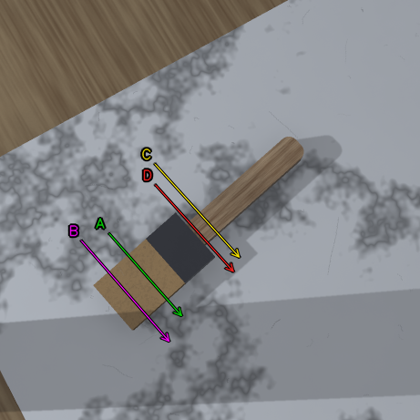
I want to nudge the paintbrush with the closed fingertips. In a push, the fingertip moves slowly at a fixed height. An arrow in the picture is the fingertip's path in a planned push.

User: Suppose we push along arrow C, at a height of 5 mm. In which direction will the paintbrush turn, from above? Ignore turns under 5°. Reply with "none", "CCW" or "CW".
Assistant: CW
